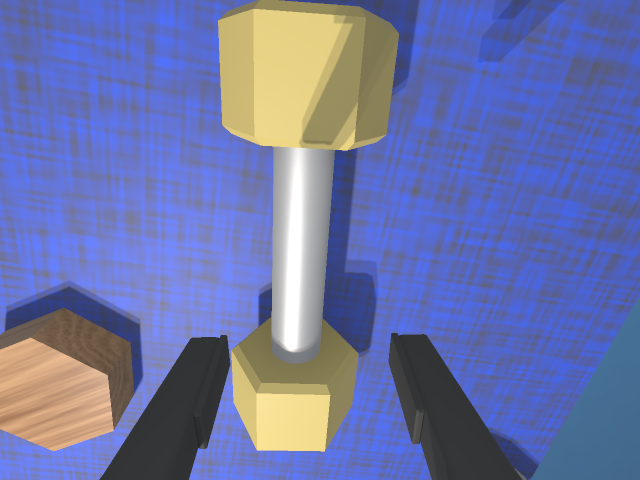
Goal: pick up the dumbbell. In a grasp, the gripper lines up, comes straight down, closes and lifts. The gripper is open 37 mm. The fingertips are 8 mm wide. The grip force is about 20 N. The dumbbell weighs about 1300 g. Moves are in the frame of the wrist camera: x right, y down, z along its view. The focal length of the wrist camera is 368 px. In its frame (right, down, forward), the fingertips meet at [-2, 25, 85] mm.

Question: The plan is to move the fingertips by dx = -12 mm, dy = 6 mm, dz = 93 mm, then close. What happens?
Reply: It swings in the fingers, since they grip too far from its center of mass.
